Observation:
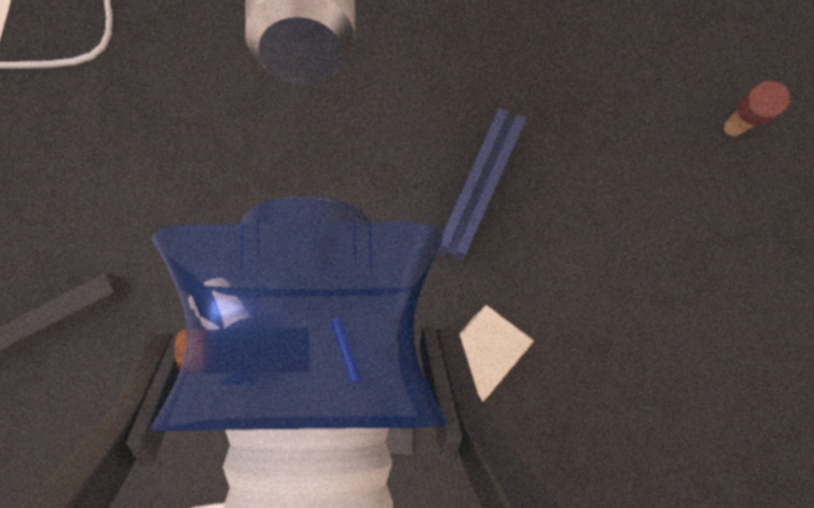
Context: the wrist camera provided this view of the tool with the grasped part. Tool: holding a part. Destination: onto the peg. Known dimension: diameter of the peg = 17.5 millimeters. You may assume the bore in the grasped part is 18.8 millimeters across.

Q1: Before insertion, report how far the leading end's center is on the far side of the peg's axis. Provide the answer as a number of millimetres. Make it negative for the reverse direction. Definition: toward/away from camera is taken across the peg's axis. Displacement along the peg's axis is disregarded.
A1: 15

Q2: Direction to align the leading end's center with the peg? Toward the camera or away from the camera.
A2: Toward

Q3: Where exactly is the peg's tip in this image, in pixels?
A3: (301, 53)

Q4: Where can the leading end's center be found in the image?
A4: (306, 226)

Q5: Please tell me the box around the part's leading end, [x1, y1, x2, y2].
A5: [241, 196, 371, 248]

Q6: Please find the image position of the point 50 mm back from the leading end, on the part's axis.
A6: (309, 490)

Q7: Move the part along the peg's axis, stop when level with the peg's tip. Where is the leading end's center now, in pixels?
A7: (305, 113)
